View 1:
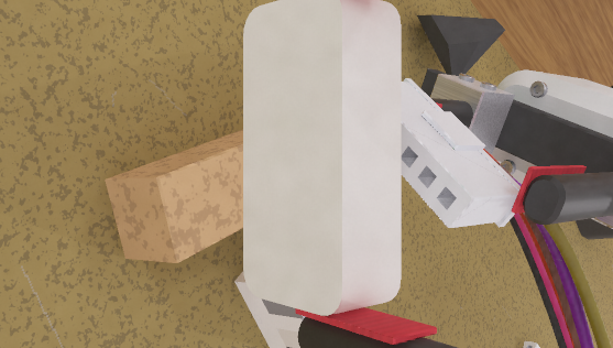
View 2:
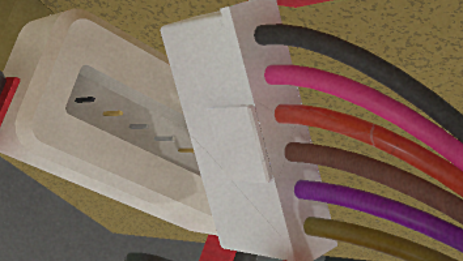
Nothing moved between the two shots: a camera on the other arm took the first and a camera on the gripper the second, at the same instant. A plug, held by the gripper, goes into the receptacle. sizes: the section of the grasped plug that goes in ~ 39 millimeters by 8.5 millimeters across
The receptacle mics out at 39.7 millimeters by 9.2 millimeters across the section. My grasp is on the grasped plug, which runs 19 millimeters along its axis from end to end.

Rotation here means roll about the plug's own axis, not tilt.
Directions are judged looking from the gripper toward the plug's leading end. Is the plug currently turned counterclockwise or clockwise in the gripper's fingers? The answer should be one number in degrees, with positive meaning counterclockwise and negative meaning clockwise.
18
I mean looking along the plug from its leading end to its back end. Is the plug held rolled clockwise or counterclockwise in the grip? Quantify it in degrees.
Clockwise, 18 degrees
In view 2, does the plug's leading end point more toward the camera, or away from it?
Away
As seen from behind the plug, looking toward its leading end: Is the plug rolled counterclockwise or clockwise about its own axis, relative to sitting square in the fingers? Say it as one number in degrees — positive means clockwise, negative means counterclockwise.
-18
